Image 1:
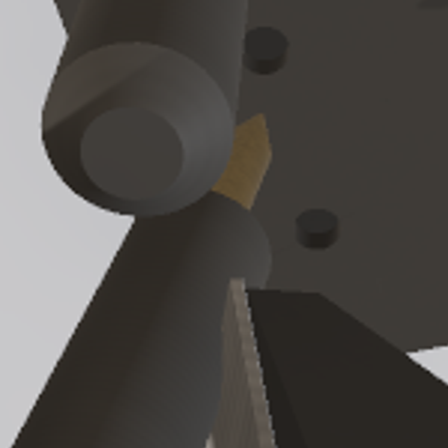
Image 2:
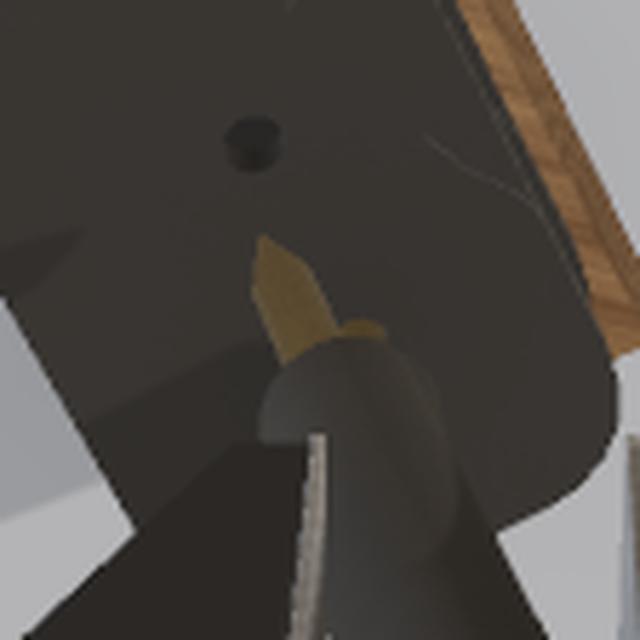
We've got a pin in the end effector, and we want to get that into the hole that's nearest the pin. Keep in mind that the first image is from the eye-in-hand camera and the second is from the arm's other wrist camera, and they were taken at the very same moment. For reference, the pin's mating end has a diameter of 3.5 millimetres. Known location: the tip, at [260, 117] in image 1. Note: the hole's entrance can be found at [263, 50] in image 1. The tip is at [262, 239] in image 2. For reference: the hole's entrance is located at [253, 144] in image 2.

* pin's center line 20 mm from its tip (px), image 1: [191, 270]
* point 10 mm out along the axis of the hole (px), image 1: [259, 110]
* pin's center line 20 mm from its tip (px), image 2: [349, 432]
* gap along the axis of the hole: 11.0 mm
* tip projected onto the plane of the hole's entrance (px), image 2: [251, 144]
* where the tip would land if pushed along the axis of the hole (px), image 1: [265, 51]

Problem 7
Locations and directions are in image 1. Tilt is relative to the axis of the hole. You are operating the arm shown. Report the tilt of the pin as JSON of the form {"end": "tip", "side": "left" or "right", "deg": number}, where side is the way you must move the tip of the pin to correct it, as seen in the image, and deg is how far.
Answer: {"end": "tip", "side": "left", "deg": 9}
